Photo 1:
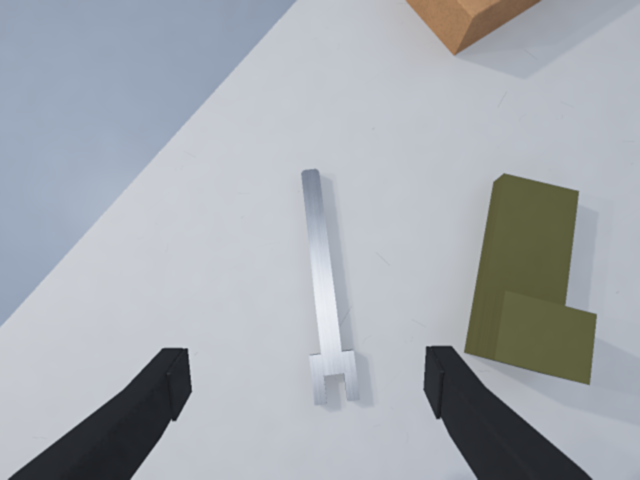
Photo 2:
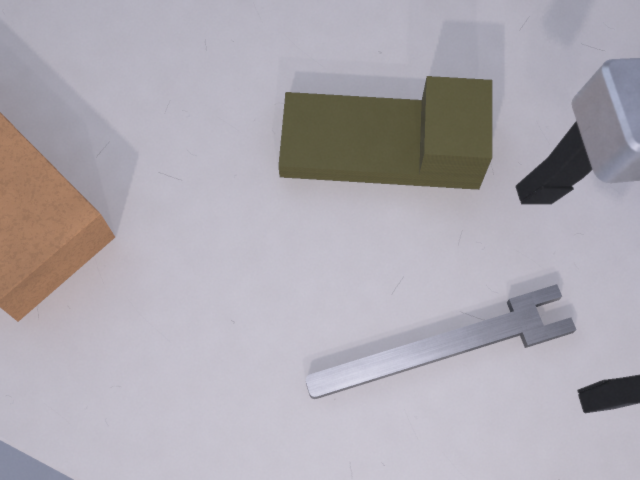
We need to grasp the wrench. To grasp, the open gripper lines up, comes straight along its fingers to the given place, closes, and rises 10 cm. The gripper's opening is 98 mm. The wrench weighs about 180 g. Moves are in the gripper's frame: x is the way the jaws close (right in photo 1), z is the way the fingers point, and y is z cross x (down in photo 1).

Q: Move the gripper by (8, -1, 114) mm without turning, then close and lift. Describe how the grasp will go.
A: It's held firmly, and lifts cleanly.
